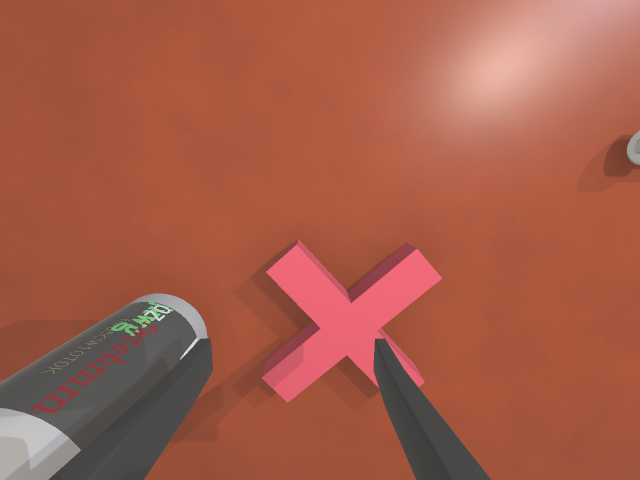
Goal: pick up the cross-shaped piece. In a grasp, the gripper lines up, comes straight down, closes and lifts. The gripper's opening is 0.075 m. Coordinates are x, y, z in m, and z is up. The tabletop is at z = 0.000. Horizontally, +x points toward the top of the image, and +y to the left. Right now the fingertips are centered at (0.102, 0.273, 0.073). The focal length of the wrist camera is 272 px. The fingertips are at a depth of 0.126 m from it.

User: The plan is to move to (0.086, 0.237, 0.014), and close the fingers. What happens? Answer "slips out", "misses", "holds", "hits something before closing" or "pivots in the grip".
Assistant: holds

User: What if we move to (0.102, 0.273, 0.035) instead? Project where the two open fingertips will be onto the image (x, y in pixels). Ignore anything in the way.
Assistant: (236, 316) and (360, 316)

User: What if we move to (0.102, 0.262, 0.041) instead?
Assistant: (250, 321) and (380, 322)
